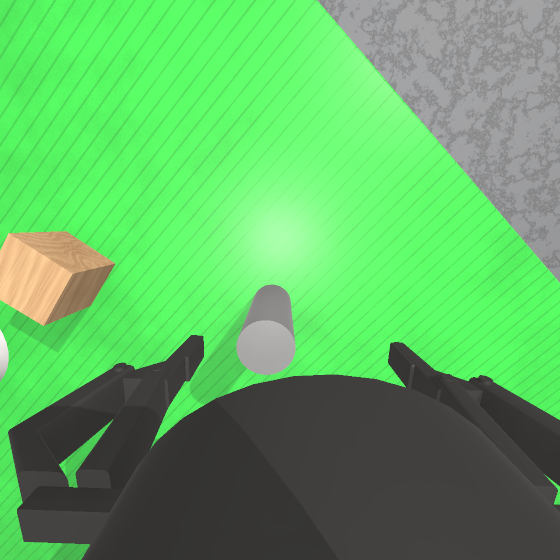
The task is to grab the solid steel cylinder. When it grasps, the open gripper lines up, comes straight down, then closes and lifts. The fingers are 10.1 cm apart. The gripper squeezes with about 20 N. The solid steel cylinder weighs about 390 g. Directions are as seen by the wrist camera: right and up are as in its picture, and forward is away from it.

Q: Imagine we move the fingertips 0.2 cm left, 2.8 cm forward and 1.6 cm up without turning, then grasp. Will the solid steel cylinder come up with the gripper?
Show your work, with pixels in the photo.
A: Open fingertips: (213, 310) and (367, 315)
Their height above the table: 3.1 cm
Way in: clear.
The fingers overlap it by 4.4 cm from their tips.
Width at the pads: 2.8 cm
Once gripped, the pads press on it head-on.
Weight: about 390 g
Center of mass: (269, 320), 0.3 cm horizontally from the middle of where it's gripped
The pads can hold that.
Answer: Yes
